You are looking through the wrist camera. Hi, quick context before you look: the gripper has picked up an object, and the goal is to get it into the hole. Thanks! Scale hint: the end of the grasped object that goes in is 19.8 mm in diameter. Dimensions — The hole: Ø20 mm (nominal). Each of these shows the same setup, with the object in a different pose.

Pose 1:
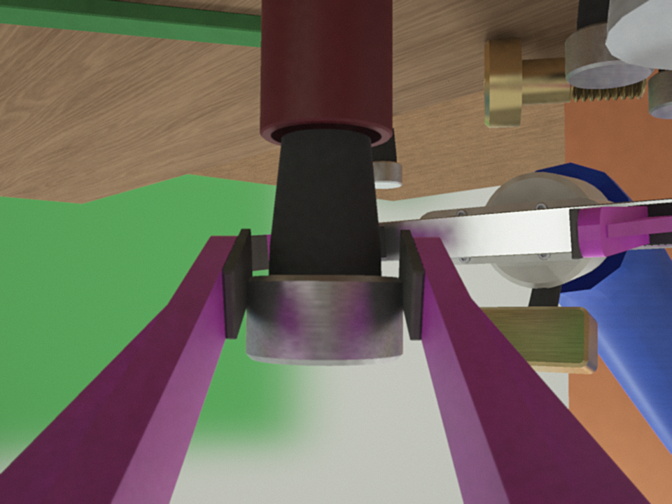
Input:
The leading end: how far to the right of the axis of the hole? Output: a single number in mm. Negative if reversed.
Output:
0.0

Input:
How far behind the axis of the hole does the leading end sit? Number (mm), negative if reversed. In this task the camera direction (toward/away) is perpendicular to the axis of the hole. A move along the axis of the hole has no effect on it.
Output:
0.0

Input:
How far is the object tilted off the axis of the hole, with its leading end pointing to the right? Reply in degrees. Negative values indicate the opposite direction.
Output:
0.0
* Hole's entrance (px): (326, 137)
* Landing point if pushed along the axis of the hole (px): (326, 137)

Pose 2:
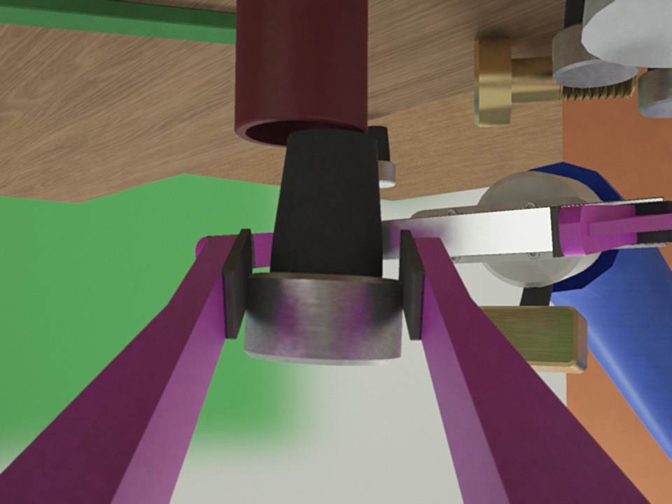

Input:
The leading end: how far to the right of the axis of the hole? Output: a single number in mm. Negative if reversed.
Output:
5.6

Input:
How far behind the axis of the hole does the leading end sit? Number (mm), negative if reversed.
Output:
0.4

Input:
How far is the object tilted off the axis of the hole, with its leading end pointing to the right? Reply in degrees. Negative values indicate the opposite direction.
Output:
2.3
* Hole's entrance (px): (301, 134)
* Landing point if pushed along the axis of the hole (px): (332, 135)

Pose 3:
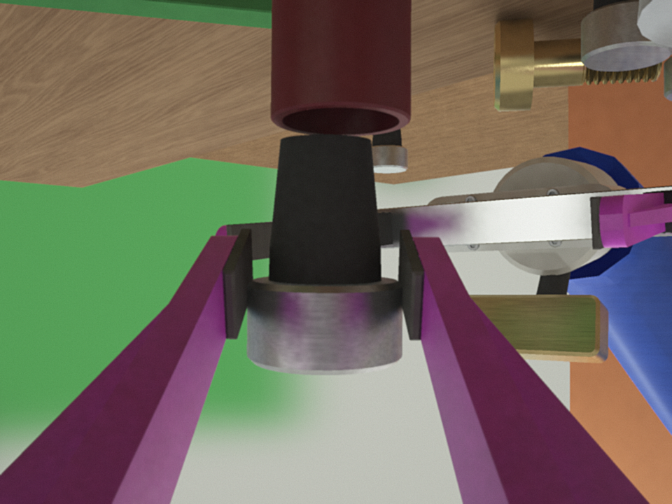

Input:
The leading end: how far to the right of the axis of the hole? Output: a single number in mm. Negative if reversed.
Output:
-2.5

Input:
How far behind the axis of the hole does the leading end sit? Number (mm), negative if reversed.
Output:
4.2

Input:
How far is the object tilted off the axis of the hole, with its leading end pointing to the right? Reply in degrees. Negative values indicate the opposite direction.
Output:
-0.1
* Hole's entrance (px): (340, 122)
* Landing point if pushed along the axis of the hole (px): (326, 127)
